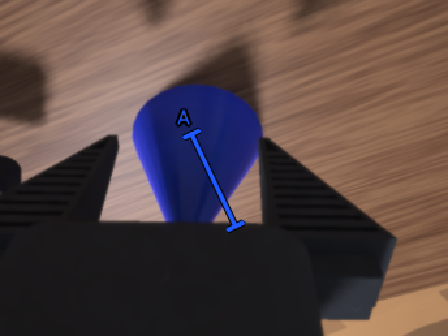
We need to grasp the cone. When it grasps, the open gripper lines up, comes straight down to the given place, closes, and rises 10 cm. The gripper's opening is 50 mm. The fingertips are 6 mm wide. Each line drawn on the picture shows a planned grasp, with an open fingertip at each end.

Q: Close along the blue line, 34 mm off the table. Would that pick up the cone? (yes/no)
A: no
